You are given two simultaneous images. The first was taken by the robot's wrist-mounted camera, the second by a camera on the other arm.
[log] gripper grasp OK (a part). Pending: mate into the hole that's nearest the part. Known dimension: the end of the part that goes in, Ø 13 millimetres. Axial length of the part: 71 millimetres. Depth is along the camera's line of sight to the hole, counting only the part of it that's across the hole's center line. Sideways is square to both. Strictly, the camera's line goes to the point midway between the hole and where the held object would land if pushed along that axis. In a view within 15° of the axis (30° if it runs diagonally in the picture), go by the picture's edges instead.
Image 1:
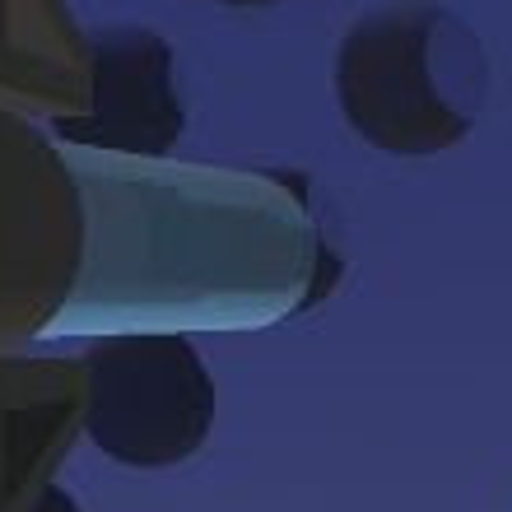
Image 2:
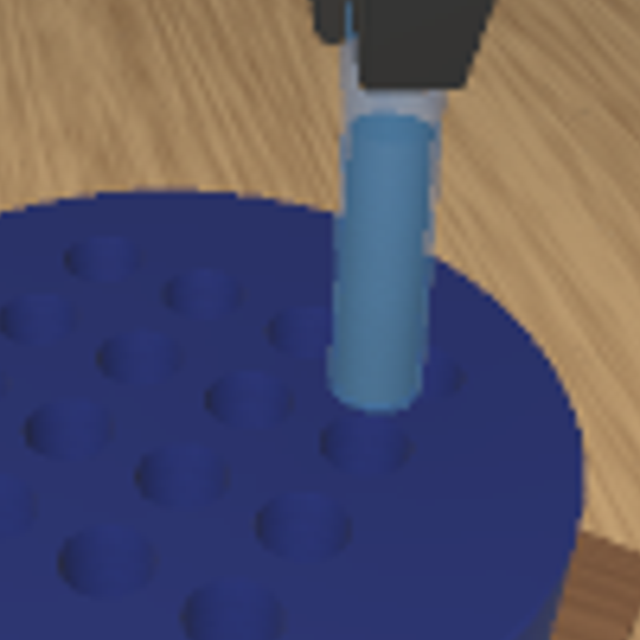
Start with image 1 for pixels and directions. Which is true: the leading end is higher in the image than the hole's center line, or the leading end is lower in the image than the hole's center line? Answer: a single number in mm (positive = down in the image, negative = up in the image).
-0.1
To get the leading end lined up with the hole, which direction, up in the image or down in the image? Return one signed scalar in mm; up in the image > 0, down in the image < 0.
-0.1
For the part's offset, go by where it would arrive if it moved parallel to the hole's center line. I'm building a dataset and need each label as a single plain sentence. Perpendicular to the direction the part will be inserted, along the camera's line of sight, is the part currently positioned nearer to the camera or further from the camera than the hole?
It is positioned nearer to the camera.
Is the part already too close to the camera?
Yes
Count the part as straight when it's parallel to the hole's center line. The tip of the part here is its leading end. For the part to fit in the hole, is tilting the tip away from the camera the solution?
No
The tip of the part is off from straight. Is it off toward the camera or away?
away
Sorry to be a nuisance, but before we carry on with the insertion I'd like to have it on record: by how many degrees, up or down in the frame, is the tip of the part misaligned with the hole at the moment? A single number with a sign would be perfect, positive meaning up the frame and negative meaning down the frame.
-8°
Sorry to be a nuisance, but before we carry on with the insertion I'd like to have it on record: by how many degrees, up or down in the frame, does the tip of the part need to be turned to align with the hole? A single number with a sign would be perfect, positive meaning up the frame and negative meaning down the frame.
+8°
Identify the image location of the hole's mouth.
(274, 241)
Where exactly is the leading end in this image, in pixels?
(245, 252)
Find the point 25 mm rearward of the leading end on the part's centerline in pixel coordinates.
(144, 245)
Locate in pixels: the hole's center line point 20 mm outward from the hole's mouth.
(197, 273)
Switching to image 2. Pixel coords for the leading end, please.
(374, 390)
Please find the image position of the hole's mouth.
(365, 444)
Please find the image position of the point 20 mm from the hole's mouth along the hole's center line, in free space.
(377, 336)
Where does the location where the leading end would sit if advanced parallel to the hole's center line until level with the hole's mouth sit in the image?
(369, 442)
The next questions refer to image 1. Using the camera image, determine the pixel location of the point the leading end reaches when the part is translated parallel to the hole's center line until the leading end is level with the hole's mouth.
(280, 237)
